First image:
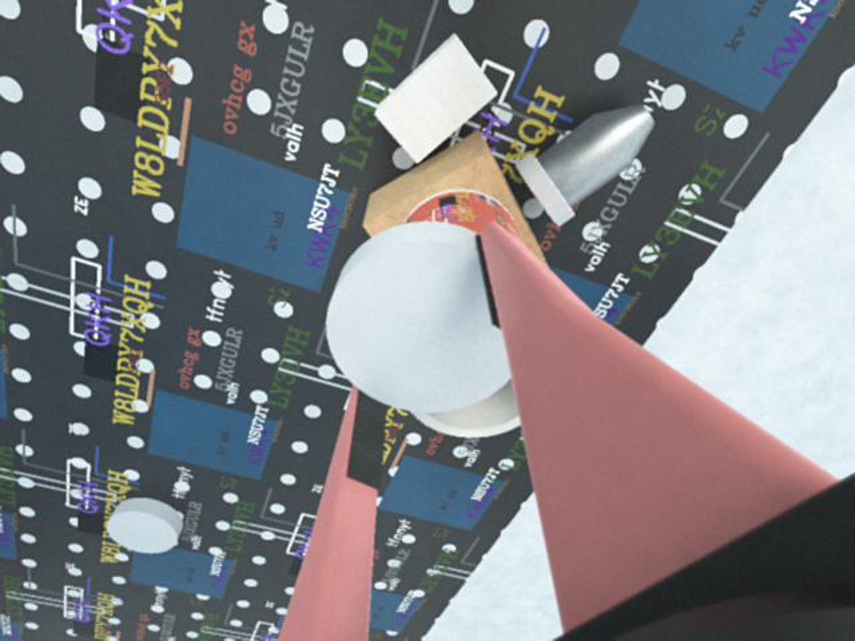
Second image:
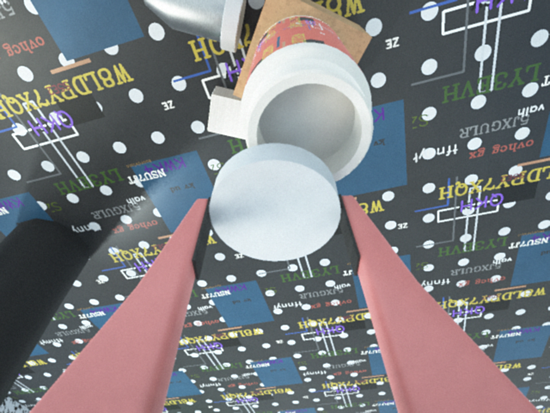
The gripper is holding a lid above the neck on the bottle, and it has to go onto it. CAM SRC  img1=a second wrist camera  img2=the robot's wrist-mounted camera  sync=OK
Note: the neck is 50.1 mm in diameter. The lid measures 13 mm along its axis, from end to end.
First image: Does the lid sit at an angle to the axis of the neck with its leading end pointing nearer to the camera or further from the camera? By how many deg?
1° further
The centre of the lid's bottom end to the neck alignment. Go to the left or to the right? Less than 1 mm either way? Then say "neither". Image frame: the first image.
Right
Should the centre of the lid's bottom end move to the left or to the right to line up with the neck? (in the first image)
Right
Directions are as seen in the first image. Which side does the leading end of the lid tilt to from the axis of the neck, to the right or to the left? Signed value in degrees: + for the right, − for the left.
1
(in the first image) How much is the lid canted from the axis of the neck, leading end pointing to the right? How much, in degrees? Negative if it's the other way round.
1
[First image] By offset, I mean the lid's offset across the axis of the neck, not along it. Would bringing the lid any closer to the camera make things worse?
Yes
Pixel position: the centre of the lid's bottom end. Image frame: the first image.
[428, 310]
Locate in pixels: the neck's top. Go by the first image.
[476, 382]
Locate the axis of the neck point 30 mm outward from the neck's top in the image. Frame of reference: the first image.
[486, 454]
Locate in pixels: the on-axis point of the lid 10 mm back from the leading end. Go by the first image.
[428, 329]
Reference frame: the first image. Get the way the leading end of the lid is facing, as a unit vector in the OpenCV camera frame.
[0.02, -0.52, 0.85]
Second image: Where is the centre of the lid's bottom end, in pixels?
[275, 197]
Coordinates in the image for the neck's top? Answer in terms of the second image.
[308, 136]
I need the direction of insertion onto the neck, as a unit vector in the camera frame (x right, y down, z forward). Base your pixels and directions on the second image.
[0.02, -0.60, 0.80]
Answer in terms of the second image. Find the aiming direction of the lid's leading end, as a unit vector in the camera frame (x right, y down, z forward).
[0.02, -0.63, 0.78]
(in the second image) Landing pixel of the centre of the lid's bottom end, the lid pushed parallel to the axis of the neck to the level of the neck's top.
[275, 196]
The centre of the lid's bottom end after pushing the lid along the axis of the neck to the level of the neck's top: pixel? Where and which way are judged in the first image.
[428, 308]
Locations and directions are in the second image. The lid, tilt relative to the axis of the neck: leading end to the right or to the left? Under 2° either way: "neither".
neither
